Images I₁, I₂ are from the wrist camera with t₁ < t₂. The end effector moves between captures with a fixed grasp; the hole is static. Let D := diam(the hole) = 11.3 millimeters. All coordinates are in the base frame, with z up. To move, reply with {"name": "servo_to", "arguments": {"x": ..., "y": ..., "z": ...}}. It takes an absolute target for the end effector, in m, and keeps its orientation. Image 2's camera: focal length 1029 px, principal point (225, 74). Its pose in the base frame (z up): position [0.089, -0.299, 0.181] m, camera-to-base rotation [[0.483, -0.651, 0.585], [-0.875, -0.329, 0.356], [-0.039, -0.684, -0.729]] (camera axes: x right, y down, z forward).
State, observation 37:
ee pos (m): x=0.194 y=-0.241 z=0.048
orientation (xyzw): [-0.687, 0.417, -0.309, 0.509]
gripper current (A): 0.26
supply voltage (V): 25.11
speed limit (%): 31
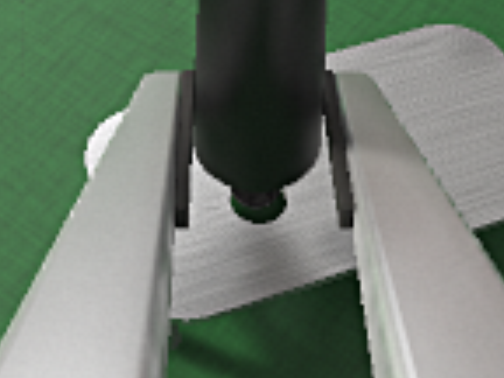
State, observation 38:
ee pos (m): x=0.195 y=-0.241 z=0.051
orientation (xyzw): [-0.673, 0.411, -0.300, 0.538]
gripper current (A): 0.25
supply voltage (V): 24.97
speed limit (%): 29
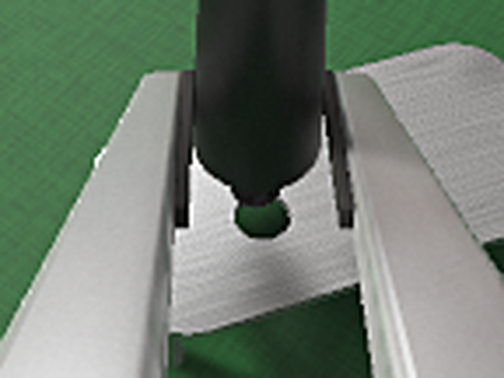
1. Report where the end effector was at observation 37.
x=0.194 y=-0.241 z=0.048
